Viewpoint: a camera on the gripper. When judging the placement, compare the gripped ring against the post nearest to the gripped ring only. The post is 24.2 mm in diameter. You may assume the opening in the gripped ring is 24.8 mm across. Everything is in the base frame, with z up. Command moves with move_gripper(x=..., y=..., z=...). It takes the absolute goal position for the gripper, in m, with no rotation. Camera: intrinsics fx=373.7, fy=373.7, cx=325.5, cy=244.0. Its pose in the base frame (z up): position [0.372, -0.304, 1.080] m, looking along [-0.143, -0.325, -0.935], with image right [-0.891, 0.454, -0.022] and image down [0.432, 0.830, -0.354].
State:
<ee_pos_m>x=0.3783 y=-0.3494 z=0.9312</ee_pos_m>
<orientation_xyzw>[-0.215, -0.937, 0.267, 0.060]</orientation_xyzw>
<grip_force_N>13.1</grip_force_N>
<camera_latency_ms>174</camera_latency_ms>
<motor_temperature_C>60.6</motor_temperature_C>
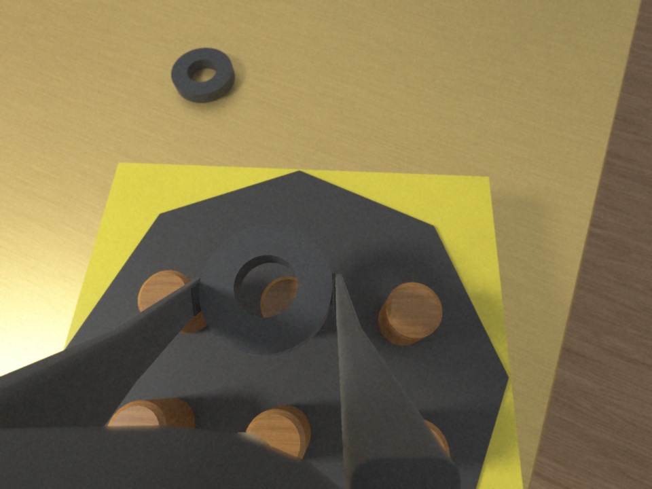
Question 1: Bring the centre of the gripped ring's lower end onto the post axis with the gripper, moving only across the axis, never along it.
move_gripper(x=0.3738, y=-0.3447, z=0.9312)
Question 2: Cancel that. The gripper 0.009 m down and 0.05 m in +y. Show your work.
Now at x=0.3783 y=-0.3494 z=0.9312
Move by x=0.0000 y=0.0500 z=-0.0090
x: 0.3783 + 0.0000 = 0.3783
y: -0.3494 + 0.0500 = -0.2994
z: 0.9312 - 0.0090 = 0.9222
=> move_gripper(x=0.3783, y=-0.2994, z=0.9222)
